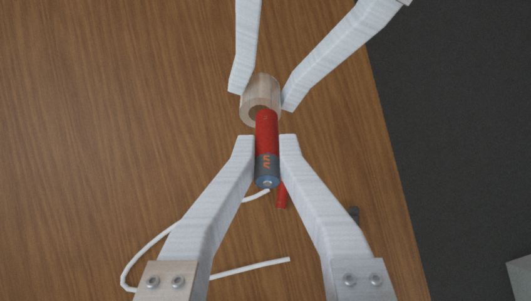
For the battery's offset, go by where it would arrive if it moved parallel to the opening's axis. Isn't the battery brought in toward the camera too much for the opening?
No

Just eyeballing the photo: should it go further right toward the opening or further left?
It should go further left.

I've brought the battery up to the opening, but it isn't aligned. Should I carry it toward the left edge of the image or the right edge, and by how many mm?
The left edge, 4.2 mm
